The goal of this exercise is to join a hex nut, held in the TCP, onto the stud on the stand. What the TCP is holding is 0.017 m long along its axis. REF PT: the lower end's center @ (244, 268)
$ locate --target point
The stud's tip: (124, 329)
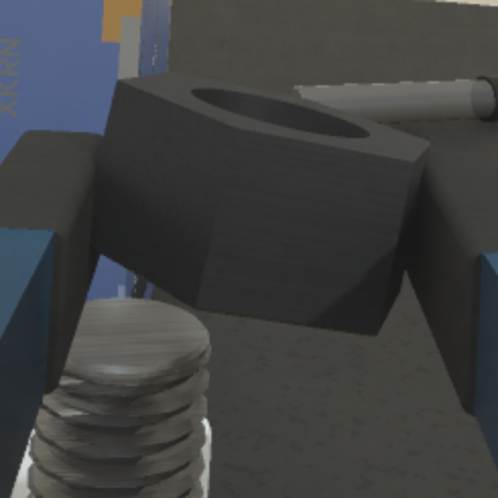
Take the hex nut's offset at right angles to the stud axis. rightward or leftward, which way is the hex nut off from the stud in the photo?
rightward
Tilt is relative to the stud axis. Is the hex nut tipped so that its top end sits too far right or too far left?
right
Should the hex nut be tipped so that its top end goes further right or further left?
left
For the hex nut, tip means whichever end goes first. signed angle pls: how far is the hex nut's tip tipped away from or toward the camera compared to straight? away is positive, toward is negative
-4°
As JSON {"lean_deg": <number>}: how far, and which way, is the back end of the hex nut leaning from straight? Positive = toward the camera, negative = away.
{"lean_deg": -4}
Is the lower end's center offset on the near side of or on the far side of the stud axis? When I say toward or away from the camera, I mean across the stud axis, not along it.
Near side
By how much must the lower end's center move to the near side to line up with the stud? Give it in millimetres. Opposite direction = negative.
-6
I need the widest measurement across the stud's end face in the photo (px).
161
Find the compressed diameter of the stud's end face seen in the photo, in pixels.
68
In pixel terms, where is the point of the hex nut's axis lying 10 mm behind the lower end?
(265, 176)
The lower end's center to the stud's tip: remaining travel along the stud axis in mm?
10 mm
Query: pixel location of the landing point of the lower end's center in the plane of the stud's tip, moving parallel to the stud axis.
(239, 358)
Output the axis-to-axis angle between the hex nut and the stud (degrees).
11
